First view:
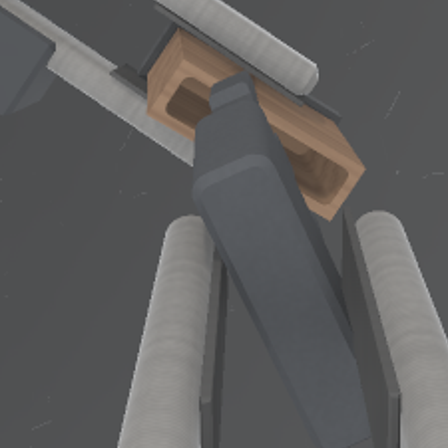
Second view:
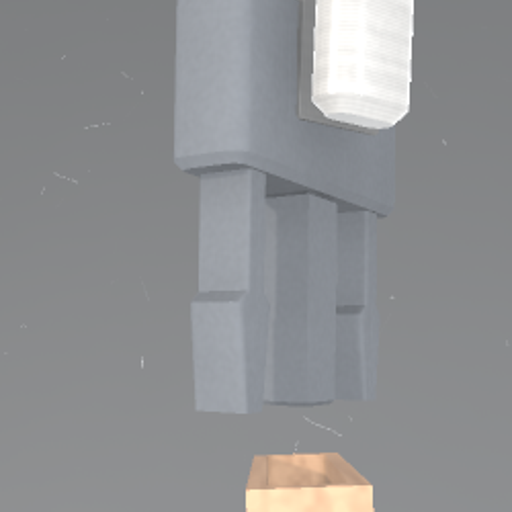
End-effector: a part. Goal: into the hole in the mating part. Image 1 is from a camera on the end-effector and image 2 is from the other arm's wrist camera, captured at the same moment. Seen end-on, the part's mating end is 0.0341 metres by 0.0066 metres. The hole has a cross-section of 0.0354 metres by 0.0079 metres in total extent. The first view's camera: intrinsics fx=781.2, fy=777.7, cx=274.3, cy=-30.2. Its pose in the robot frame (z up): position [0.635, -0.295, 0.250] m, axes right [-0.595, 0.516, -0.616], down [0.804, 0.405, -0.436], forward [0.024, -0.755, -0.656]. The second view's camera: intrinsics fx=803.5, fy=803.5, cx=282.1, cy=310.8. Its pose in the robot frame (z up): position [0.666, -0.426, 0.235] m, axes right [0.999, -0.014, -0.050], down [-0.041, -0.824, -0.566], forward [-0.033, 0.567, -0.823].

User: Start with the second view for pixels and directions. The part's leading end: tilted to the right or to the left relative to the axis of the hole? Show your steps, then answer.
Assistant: Leading end at (296, 404)
30 mm back along its center line: (299, 150)
If it were straight, that would be at (286, 154)
The difference has a component of 13.1 px to the right
At about 8.36 px/mm, that's 13.1 / 8.36 = 1.6 mm
Its rear end leans asin(1.6 / 30) = 3° that way, so its leading end points to the left
Final answer: left
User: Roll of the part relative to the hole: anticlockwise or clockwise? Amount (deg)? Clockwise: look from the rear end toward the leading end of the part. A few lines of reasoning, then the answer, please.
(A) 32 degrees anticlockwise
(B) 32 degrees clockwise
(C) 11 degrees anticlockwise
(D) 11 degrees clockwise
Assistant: Across its leading end, its midline runs from (272, 403) to (320, 405)
Matched to the hole, that would run from (268, 404) to (324, 404)
So it's rolled about 32° clockwise
Final answer: B
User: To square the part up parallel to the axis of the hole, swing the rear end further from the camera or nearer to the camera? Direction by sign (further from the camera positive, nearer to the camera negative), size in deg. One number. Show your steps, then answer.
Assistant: Leading end at (296, 404)
30 mm back along its center line: (299, 150)
If it were straight, that would be at (286, 154)
The difference has a component of 3.5 px nearer to the camera
At about 2.45 px/mm, that's 3.5 / 2.45 = 1.4 mm
Its rear end leans asin(1.4 / 30) = 3° that way, so its leading end points further from the camera
Final answer: 3
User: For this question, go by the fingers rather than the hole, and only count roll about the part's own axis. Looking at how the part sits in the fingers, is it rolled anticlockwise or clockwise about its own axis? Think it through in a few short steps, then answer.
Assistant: Across its leading end, its midline runs from (272, 403) to (320, 405)
Square in the fingers, that would run from (279, 402) to (313, 406)
So it's rolled about 23° anticlockwise
Final answer: anticlockwise
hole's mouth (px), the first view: (259, 142)
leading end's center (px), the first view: (266, 157)
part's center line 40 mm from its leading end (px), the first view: (291, 291)
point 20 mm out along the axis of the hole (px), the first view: (277, 189)
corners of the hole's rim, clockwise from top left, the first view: (187, 73), (351, 172), (327, 207), (162, 111)
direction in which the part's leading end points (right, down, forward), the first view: [-0.08, -0.16, 0.98]
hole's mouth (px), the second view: (300, 467)
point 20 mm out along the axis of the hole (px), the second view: (294, 296)
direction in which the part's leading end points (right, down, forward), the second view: [-0.01, 1.00, -0.05]
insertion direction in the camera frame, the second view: [0.04, 0.99, -0.10]
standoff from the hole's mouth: 7.3 mm
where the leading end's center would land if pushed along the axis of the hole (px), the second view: (298, 467)
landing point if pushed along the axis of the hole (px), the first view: (260, 141)
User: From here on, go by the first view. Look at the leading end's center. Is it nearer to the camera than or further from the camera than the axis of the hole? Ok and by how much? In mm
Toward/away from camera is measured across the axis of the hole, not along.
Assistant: nearer, 0.1 mm
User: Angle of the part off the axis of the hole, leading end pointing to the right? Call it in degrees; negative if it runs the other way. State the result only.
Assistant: 4
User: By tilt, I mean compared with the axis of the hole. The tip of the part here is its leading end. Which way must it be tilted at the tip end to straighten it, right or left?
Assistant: left
